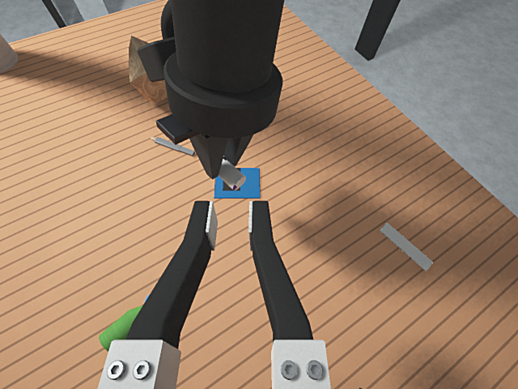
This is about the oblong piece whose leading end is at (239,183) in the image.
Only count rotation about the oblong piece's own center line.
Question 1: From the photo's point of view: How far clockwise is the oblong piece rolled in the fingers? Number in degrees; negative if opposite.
-27
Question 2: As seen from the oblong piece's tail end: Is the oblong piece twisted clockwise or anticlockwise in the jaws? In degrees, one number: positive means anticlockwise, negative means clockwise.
-27
